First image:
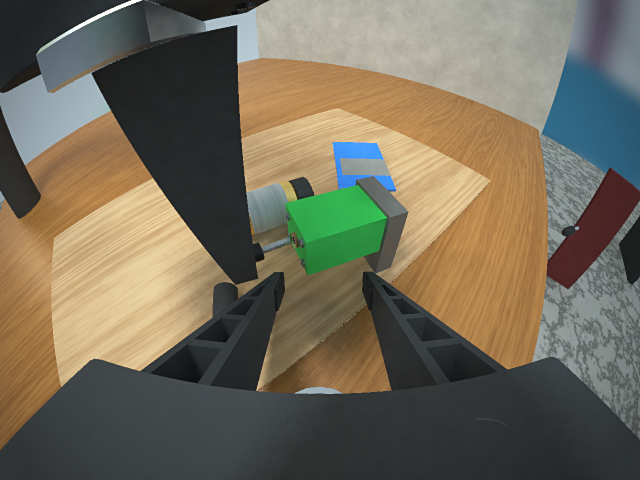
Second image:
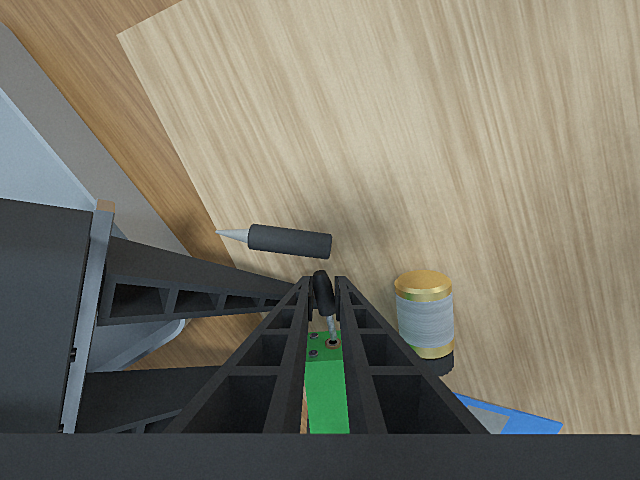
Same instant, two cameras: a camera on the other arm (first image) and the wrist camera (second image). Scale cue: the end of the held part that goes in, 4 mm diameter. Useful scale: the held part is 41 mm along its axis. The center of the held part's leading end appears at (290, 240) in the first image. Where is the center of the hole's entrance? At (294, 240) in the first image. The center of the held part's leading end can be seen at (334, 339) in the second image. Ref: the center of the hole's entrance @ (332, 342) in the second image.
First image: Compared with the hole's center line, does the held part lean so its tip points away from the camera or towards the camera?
Away
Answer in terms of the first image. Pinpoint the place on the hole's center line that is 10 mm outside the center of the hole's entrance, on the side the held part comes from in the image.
(277, 245)
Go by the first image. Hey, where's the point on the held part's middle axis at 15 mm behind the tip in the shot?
(266, 249)
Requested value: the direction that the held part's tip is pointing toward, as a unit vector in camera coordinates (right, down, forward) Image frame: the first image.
[0.86, -0.33, 0.39]
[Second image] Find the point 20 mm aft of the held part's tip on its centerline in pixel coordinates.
(327, 308)
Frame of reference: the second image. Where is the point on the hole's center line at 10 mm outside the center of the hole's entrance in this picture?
(331, 326)
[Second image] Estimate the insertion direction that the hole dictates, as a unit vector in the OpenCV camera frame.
[0.08, 0.96, 0.25]
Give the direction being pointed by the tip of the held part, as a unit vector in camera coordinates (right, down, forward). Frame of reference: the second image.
[0.20, 0.93, 0.30]
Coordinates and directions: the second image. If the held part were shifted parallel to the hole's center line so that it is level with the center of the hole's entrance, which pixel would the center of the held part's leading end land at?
(334, 341)
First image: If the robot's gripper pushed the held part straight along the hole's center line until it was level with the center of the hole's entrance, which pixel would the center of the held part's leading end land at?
(293, 239)
